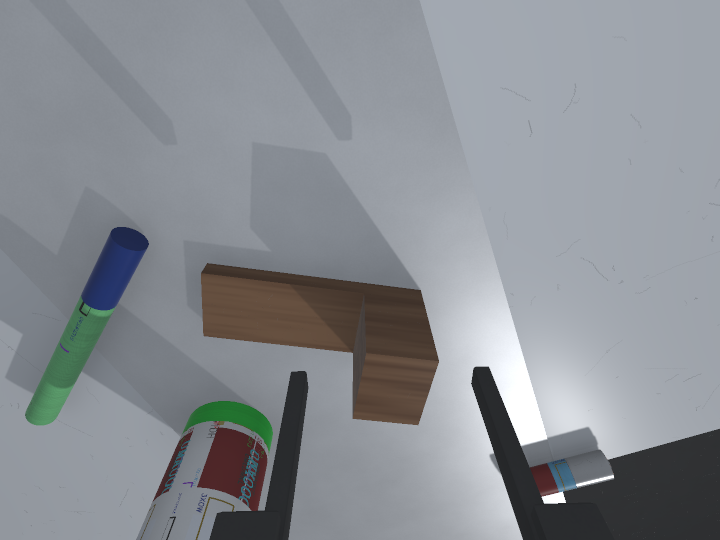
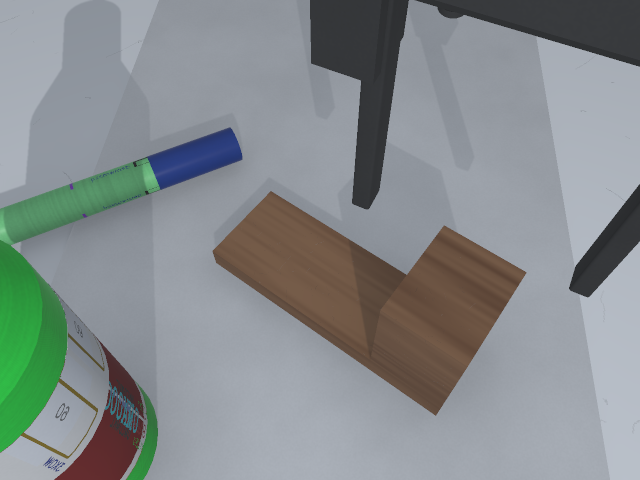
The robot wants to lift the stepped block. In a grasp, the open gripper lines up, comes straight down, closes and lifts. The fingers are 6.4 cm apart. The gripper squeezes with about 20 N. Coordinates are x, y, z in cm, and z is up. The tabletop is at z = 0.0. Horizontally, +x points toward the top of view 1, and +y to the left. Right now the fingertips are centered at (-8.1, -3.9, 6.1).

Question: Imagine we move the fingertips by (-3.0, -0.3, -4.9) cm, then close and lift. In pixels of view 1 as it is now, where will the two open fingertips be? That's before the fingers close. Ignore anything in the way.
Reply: (326, 354) and (447, 351)

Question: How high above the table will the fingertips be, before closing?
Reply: 1.2 cm

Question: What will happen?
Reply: It's held firmly, and lifts cleanly.

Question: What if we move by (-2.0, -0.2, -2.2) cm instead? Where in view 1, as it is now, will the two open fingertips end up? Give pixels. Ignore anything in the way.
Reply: (319, 377) and (459, 374)

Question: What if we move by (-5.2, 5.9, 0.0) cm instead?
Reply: (184, 465) and (326, 462)

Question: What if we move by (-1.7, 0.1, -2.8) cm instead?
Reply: (314, 363) and (451, 359)

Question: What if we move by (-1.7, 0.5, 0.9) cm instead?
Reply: (295, 428) and (459, 424)

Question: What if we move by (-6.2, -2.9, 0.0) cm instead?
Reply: (379, 477) and (517, 474)

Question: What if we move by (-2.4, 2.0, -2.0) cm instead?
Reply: (271, 388) and (411, 384)

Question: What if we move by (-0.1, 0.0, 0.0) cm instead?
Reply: (307, 381) and (471, 376)
